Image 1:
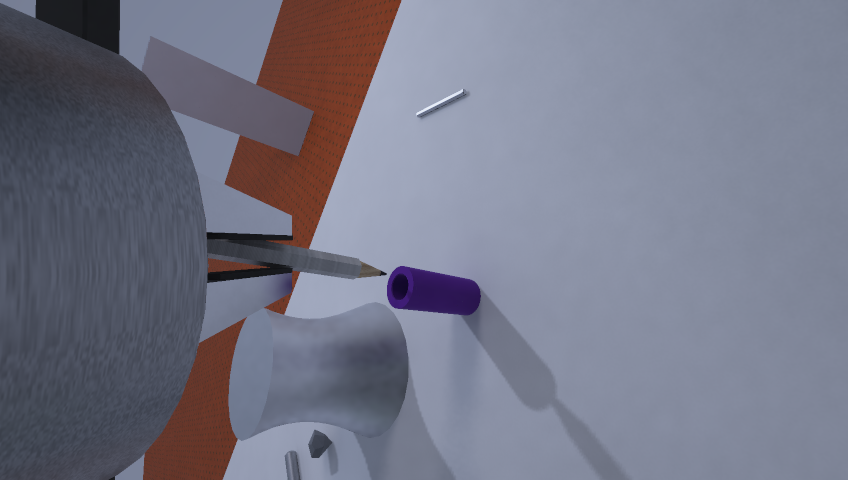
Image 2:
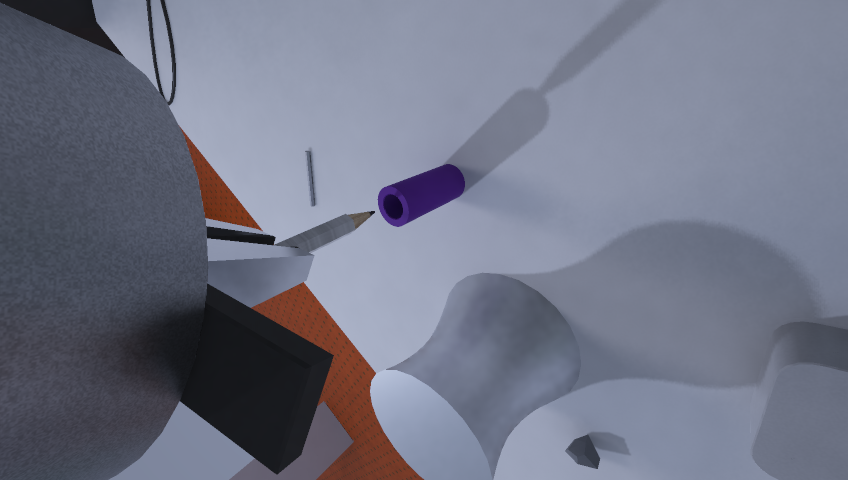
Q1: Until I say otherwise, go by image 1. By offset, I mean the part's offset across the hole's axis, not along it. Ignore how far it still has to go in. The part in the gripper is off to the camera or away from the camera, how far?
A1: Away from the camera, 2.2 mm.
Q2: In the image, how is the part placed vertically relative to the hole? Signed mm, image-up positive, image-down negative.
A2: +4.5 mm
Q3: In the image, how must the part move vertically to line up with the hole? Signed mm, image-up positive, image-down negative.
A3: -4.5 mm
